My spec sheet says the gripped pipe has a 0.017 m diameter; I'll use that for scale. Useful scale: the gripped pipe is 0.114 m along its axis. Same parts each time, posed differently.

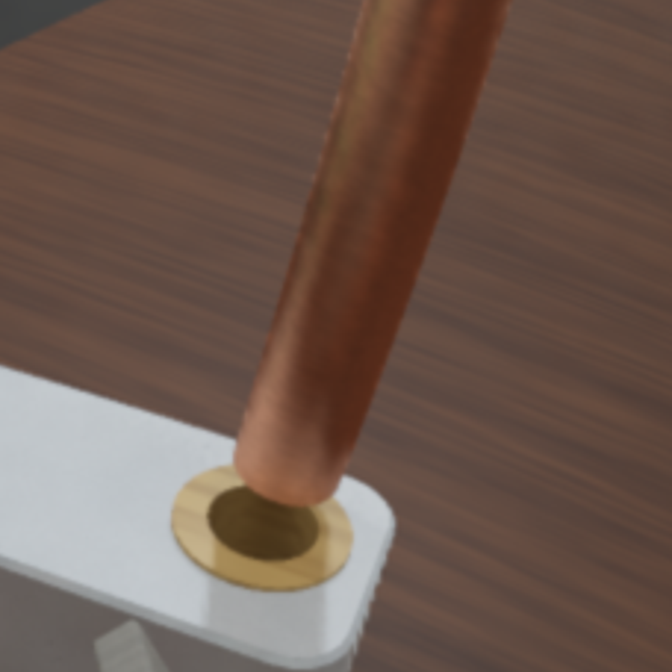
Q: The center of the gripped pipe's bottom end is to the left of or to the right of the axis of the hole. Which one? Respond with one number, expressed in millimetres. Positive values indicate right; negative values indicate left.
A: 1.7

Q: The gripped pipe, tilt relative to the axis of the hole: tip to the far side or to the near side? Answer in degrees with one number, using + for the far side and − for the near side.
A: 1

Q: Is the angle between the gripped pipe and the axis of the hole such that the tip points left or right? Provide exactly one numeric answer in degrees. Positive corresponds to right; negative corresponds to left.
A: -5

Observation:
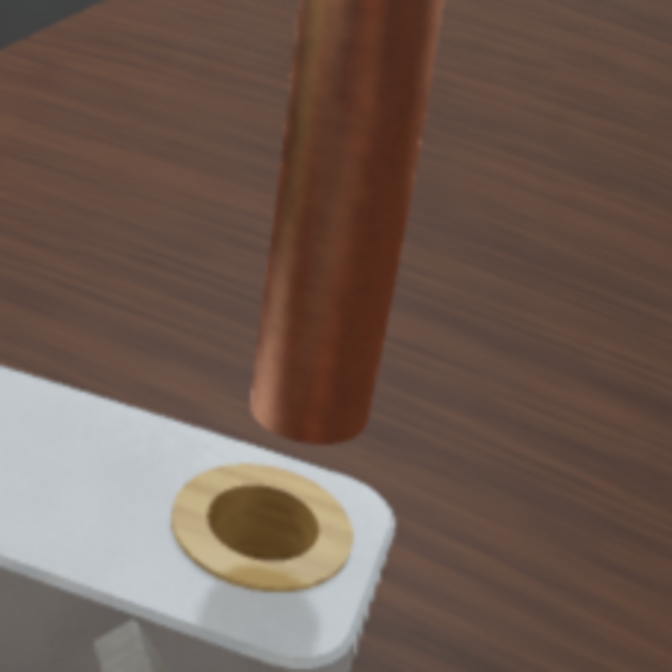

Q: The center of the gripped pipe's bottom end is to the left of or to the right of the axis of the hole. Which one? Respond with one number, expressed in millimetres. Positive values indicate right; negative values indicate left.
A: 3.0

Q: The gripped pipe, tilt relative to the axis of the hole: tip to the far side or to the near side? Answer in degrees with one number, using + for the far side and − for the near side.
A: -2

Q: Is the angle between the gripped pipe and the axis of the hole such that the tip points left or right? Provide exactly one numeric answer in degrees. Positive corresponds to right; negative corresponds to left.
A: 2

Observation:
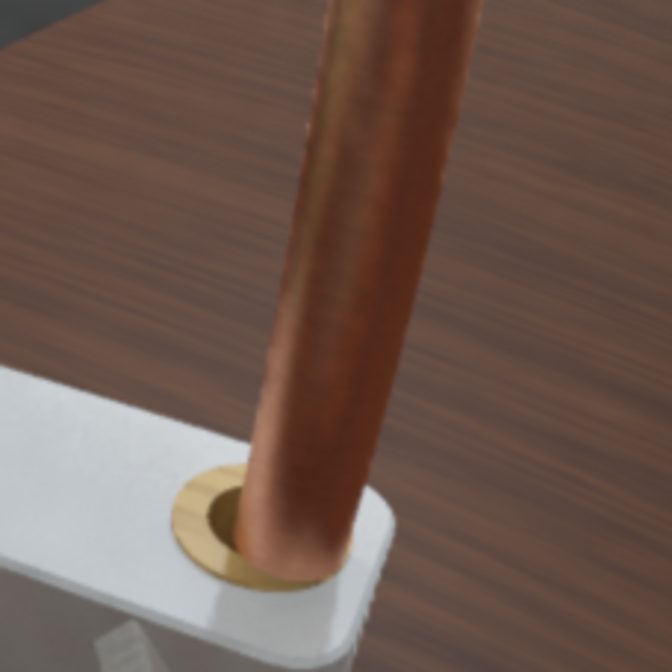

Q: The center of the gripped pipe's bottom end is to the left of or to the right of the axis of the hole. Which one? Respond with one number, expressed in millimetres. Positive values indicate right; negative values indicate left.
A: 4.6

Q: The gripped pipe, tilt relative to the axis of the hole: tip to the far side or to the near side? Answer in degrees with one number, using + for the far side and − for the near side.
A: 0

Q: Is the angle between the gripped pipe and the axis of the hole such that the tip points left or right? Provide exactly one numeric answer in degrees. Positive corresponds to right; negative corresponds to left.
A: 0

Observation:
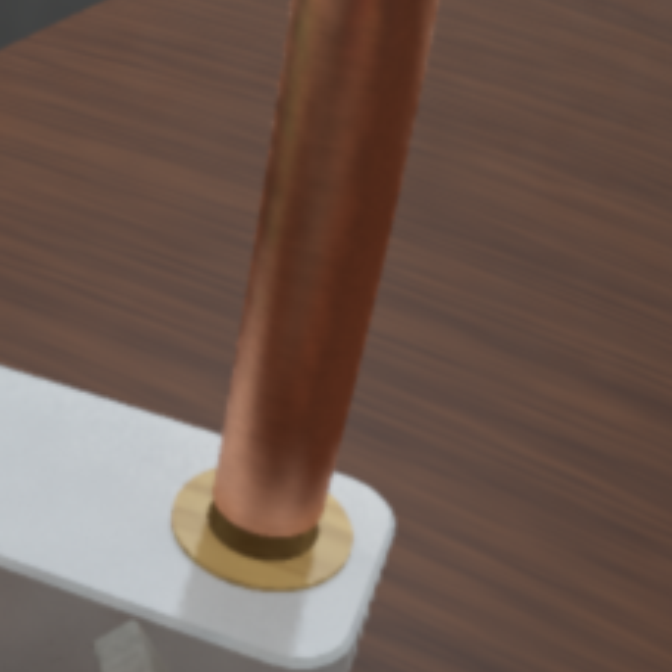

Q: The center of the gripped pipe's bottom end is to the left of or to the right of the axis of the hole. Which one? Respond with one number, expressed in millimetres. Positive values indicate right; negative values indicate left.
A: 0.0

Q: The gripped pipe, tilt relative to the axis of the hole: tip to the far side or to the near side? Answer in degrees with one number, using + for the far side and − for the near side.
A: 0

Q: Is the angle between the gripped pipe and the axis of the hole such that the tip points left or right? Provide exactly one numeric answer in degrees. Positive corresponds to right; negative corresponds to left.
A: 0

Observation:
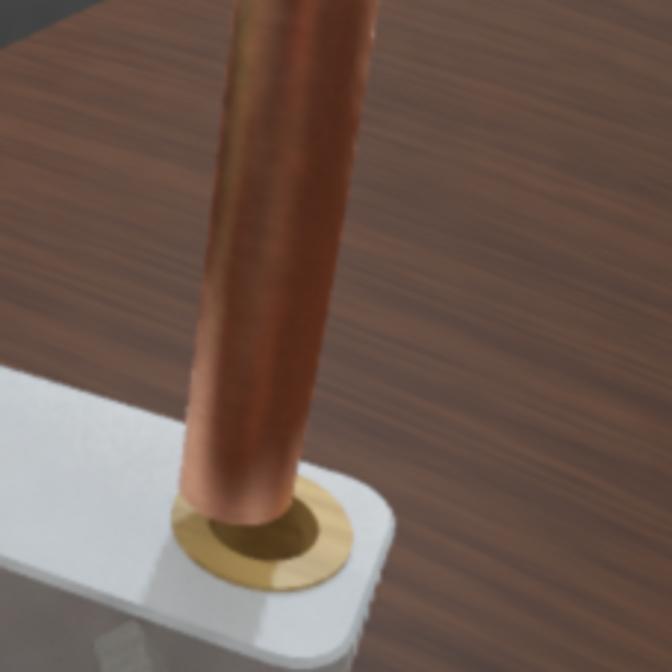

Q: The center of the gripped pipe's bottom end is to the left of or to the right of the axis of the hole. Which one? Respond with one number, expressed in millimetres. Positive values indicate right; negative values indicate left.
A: -5.1

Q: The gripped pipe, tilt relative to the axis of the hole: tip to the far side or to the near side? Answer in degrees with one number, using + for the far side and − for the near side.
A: -2

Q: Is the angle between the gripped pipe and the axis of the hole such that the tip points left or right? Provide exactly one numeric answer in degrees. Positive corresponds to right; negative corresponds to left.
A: 1

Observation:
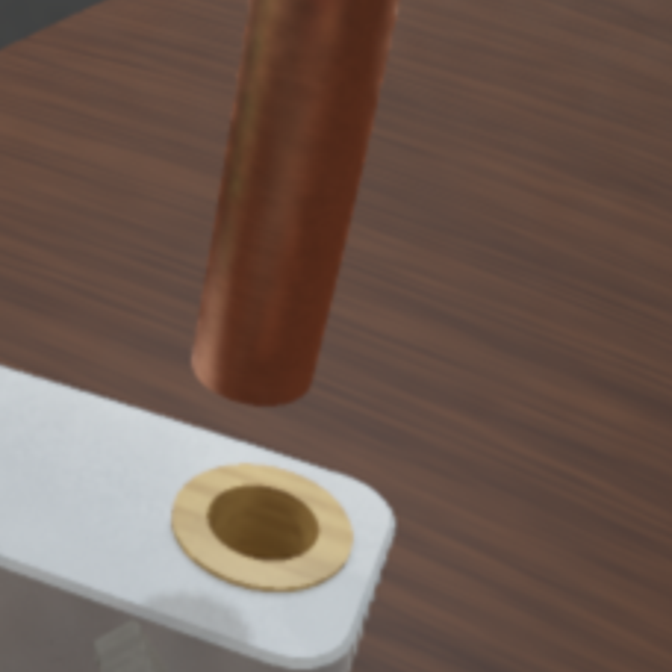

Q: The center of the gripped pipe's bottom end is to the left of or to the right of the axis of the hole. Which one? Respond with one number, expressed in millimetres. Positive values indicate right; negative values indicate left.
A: -5.9

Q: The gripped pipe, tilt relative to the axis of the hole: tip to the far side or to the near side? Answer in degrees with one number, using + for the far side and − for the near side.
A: 2

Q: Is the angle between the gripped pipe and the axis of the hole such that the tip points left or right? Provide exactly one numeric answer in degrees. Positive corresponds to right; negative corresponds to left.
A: -1
